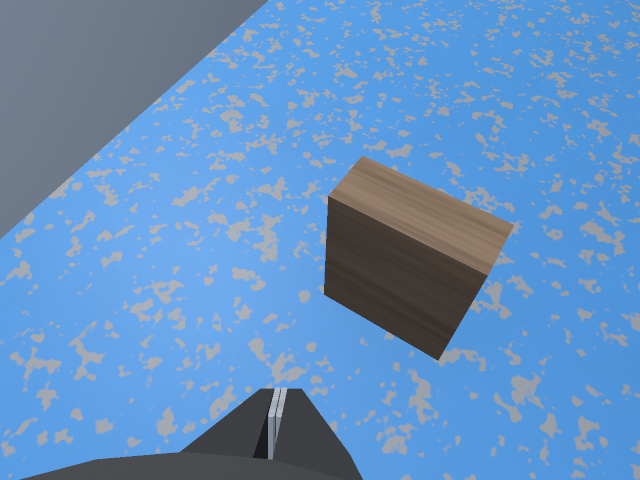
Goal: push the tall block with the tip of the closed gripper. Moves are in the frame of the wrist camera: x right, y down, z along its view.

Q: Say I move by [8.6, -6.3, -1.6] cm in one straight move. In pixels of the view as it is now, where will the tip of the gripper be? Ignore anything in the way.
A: [574, 212]

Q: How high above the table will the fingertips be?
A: 6.4 cm

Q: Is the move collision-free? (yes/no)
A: no

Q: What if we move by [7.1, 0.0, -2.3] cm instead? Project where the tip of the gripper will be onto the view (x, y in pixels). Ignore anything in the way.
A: [535, 442]

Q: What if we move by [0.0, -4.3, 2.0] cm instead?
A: [285, 273]
